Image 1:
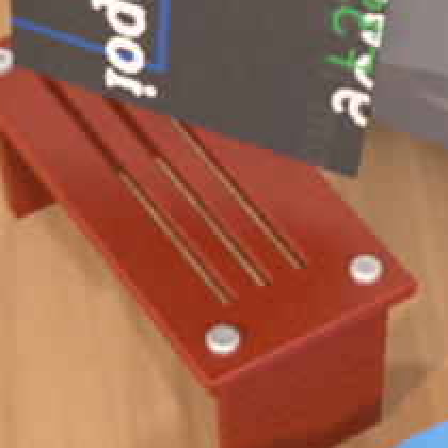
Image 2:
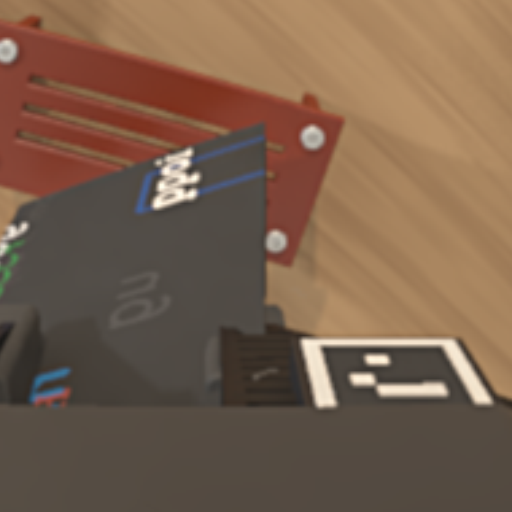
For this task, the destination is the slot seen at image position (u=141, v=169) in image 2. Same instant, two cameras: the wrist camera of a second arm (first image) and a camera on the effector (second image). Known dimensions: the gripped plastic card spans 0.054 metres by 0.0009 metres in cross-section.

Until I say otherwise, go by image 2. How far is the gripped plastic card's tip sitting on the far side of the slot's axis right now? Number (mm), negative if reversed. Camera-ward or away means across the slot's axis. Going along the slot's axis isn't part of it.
-3.5
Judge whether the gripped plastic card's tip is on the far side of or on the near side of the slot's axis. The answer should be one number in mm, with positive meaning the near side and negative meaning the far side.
3.5
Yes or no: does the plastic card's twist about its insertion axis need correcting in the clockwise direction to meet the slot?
Yes
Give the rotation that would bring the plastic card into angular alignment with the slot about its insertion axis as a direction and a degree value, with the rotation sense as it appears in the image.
clockwise 37 deg
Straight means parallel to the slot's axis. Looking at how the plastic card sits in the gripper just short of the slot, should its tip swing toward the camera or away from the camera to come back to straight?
Its tip should swing 7° away from the camera.
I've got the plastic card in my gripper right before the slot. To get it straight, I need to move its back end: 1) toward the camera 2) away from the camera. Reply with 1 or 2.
1
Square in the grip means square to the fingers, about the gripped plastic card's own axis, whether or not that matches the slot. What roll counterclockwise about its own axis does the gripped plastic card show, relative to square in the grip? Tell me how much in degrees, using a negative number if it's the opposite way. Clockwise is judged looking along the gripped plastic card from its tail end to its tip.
21
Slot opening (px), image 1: [203, 148]
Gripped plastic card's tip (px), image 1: [183, 121]
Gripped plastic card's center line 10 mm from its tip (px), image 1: [187, 66]
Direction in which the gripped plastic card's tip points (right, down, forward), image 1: [-0.15, 0.57, 0.81]
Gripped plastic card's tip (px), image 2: [137, 165]
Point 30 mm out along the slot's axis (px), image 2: [125, 222]
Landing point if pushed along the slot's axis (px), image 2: [141, 153]
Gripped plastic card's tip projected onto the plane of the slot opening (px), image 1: [186, 161]
